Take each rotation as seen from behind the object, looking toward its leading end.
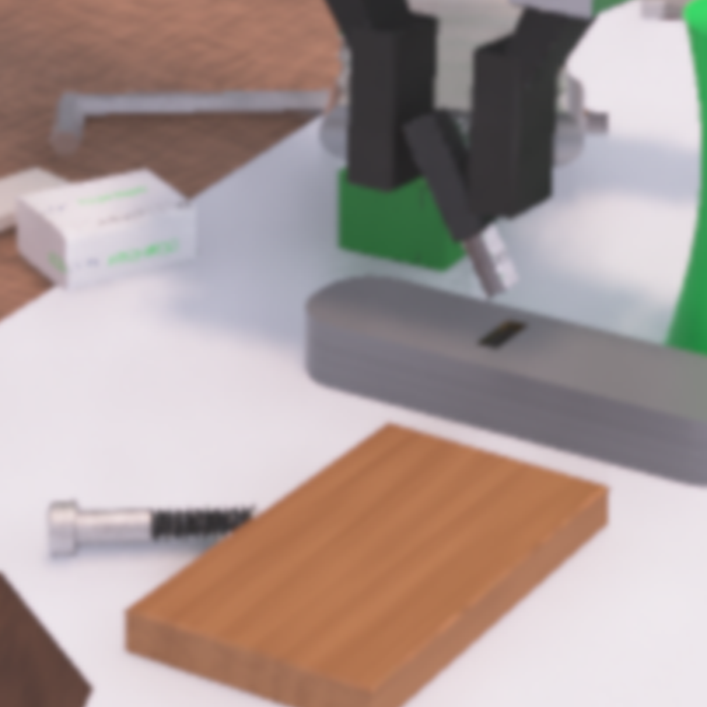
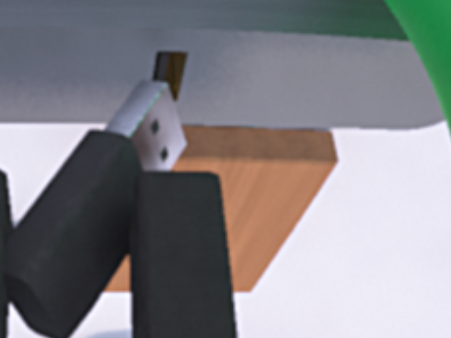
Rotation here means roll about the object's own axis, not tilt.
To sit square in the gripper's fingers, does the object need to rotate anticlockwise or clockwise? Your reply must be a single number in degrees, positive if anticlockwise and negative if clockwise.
-23
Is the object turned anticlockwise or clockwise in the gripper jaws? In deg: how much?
anticlockwise, 23°
